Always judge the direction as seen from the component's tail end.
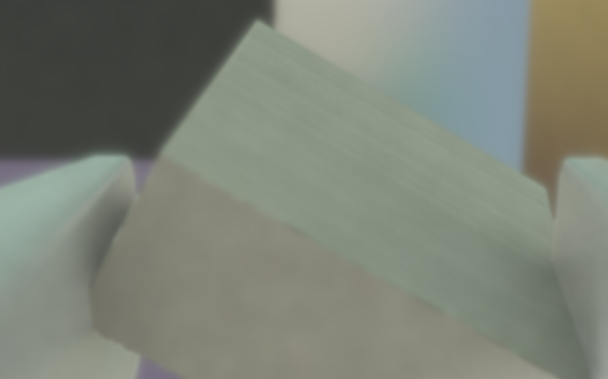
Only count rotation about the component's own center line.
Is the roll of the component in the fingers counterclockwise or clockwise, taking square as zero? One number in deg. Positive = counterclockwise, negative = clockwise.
-30
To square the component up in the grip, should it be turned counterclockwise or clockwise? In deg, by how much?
Counterclockwise, 30 degrees
